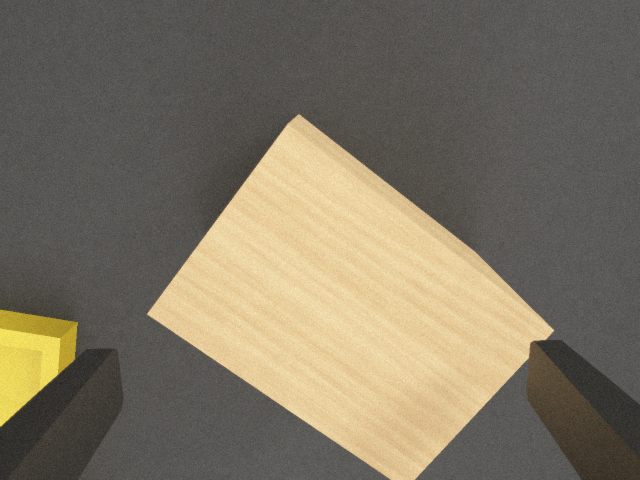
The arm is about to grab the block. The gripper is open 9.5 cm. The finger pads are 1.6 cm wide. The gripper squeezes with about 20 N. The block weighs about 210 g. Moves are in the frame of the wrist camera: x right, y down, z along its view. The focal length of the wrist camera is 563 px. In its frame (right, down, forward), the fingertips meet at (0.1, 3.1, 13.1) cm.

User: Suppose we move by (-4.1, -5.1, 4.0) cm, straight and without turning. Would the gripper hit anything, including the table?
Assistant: Yes.

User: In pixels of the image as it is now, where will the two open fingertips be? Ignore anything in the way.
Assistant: (34, 175) and (345, 169)

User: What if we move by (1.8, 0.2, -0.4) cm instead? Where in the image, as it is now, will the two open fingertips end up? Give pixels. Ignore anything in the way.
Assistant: (193, 388) and (614, 380)
